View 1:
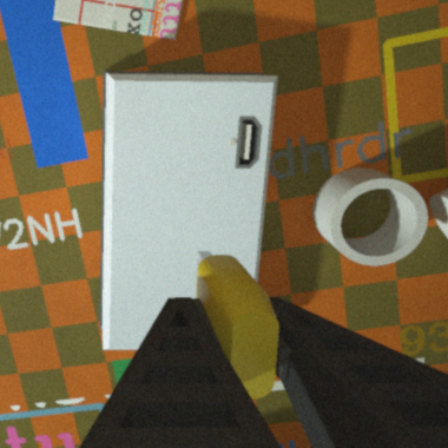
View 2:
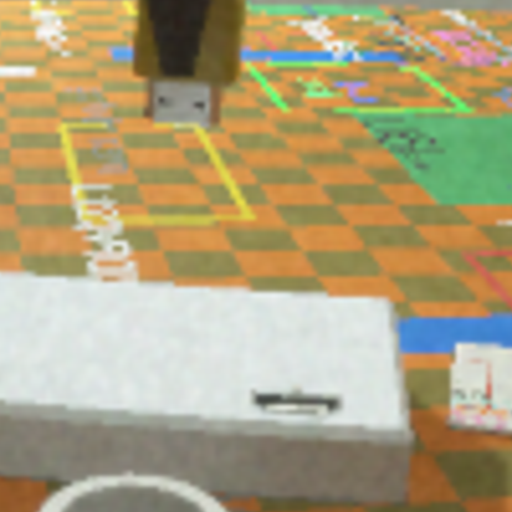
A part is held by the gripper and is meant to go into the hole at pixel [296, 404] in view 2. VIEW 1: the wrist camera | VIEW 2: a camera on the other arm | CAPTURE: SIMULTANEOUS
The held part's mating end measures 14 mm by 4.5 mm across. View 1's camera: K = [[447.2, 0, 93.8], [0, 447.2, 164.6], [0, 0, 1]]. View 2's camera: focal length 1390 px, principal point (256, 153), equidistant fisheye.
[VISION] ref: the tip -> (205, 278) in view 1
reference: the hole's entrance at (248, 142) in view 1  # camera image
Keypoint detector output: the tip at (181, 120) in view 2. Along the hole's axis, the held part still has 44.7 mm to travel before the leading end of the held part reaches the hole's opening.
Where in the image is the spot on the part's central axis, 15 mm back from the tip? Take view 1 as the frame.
(225, 311)

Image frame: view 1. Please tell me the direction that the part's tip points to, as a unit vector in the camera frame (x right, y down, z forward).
[-0.03, -0.19, 0.98]

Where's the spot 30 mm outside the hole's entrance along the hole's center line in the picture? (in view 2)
(309, 258)

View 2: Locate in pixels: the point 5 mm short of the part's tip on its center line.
(183, 95)

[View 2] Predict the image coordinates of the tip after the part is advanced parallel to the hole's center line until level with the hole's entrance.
(172, 331)

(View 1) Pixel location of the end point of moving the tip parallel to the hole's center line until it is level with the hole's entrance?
(171, 215)

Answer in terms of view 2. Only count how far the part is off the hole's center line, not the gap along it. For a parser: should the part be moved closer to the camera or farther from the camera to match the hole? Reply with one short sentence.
It should be moved closer to the camera.

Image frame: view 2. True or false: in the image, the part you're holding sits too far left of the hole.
True

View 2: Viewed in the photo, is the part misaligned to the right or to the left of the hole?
Left

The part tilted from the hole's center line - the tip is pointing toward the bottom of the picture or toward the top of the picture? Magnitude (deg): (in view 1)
2° down

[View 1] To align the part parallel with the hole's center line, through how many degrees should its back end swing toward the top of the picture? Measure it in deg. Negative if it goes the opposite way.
-2
